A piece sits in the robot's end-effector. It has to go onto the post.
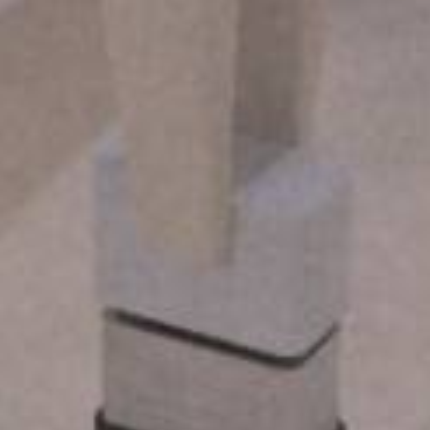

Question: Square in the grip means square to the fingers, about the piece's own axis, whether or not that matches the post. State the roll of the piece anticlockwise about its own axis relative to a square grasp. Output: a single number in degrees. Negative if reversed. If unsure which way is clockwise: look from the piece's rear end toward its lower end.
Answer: 0

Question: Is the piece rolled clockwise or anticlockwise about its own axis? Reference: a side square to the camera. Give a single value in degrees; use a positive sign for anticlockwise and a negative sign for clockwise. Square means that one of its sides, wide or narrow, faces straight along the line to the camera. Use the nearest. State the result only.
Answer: -28

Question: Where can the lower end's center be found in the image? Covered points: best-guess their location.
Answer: [221, 301]

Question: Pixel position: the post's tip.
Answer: [221, 319]

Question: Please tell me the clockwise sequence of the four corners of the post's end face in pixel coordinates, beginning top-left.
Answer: [94, 317], [152, 268], [347, 321], [294, 374]

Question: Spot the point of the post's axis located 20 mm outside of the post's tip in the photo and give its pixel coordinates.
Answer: [221, 233]

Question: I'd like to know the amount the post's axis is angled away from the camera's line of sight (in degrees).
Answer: 60°

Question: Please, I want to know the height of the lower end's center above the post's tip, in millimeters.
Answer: 4 mm

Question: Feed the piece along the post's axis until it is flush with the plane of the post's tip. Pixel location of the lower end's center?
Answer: [220, 319]

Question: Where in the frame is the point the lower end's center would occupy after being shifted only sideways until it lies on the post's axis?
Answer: [221, 301]

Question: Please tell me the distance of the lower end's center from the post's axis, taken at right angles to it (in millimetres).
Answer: 0 mm
